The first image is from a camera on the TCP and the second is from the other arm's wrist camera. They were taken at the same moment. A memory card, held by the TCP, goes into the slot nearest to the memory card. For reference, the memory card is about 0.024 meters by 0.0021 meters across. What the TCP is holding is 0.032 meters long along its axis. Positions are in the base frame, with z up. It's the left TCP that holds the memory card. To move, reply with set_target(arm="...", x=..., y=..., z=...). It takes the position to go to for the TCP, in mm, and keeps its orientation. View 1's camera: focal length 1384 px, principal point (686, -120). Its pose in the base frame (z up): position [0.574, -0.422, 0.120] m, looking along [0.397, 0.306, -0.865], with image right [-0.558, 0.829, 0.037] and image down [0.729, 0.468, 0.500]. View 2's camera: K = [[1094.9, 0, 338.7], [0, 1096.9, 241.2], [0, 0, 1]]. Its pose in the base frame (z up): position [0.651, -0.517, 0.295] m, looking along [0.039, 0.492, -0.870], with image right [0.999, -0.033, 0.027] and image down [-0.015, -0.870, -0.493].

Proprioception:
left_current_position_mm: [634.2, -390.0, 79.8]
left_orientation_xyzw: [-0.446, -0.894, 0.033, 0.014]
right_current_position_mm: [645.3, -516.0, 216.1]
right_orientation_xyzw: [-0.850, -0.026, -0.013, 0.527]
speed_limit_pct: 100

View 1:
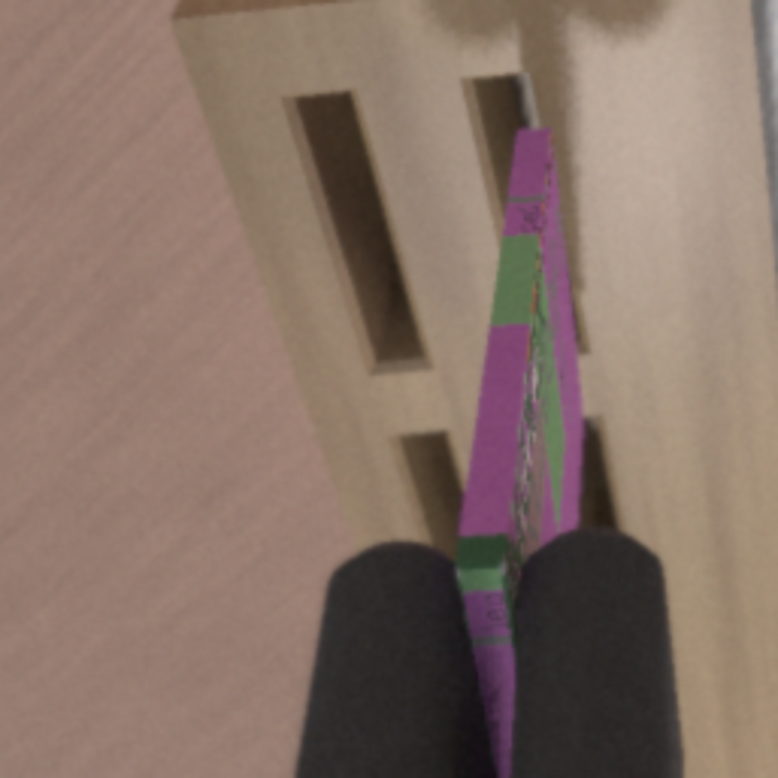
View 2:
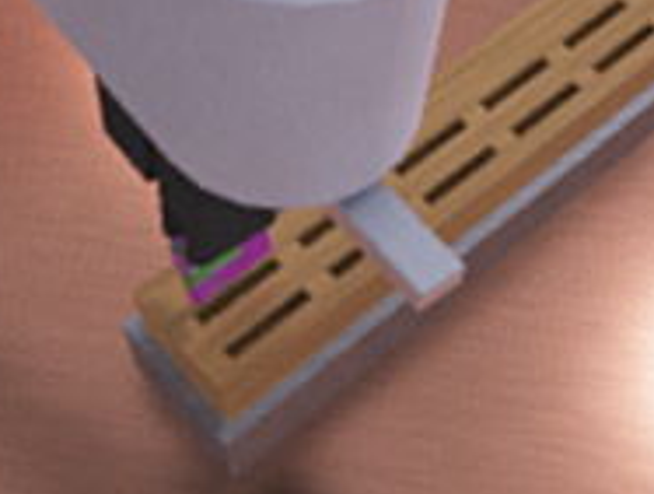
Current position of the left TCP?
[634.2, -390.0, 79.8]
